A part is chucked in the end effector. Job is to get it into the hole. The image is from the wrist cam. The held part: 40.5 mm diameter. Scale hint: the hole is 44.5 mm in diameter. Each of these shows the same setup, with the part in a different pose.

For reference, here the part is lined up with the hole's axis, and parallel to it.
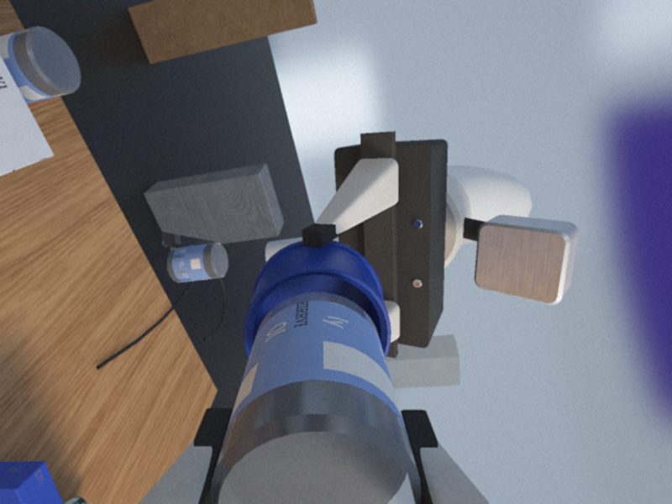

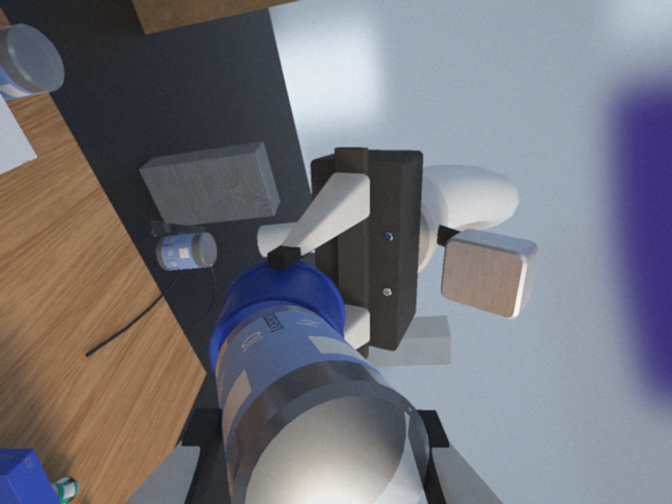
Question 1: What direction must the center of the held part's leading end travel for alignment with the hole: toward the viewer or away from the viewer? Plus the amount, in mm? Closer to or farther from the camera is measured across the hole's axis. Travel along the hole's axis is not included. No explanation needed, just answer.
away, 8.4 mm
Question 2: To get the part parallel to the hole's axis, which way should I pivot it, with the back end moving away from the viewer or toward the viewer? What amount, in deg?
away, 15.6°

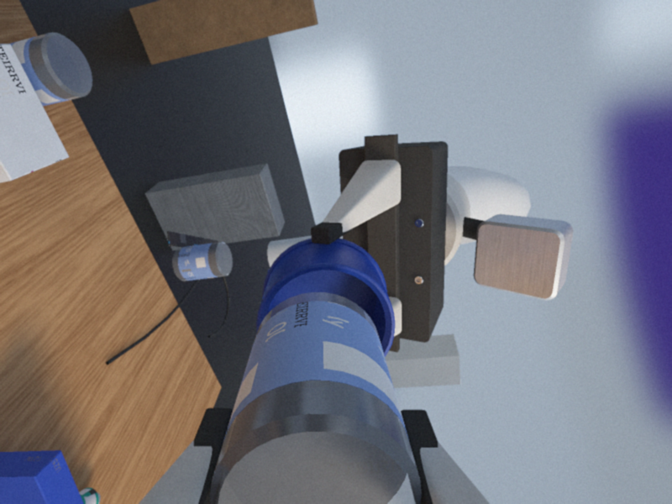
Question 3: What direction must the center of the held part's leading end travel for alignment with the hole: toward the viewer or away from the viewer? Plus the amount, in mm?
away, 1.5 mm
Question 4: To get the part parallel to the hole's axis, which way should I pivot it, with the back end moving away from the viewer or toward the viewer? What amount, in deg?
0.0°

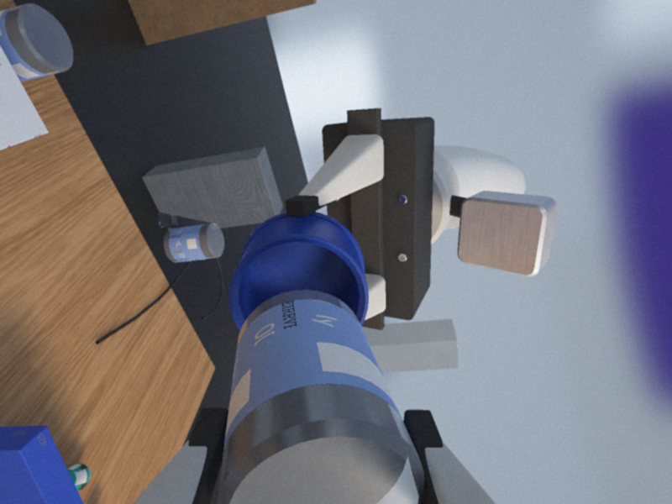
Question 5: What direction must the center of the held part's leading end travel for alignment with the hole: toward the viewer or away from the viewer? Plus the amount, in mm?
toward, 6.3 mm

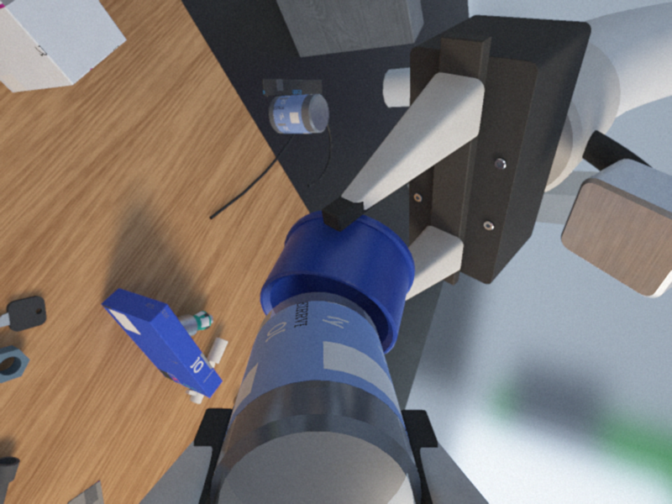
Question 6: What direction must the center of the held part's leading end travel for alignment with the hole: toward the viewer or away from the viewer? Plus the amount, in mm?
away, 3.0 mm
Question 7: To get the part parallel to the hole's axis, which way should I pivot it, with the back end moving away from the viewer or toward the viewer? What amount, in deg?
away, 32.4°

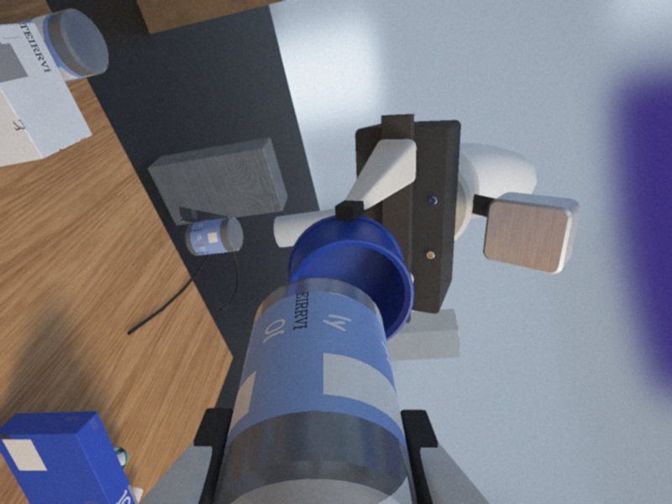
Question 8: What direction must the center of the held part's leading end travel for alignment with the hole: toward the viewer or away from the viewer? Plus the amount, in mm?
away, 7.3 mm
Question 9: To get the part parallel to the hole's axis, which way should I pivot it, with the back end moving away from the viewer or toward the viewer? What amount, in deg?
toward, 10.2°

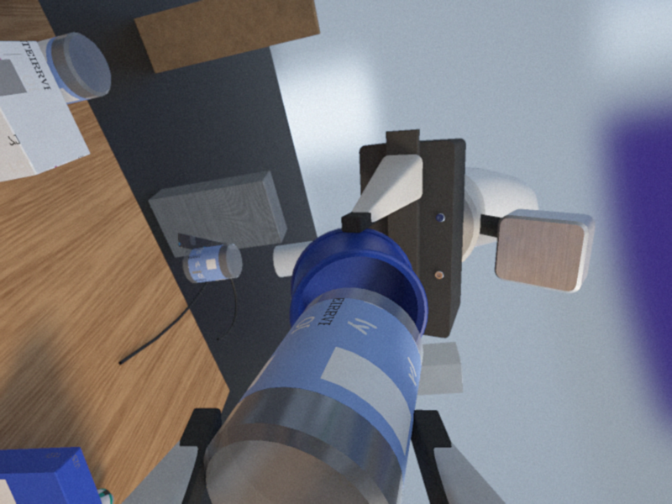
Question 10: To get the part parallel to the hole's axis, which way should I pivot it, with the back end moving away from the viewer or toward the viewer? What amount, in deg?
toward, 2.4°

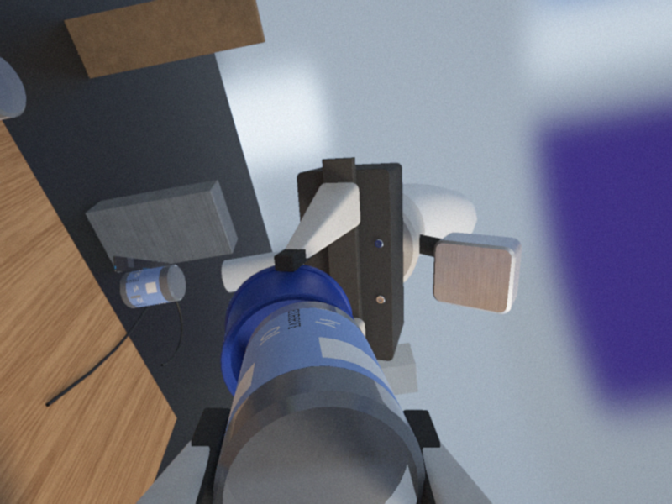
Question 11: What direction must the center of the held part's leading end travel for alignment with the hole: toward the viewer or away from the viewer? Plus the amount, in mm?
away, 5.2 mm
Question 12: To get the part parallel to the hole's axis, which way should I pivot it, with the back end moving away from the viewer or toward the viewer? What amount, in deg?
away, 5.4°
